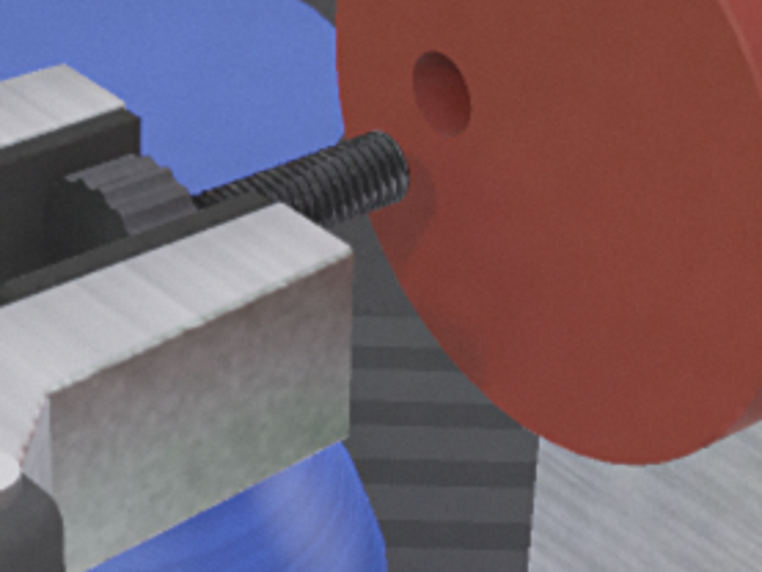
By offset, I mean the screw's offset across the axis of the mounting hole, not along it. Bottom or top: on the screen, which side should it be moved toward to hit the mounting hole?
top
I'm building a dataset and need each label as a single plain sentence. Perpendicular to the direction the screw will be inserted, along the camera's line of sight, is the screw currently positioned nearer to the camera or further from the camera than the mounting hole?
It is positioned further from the camera.
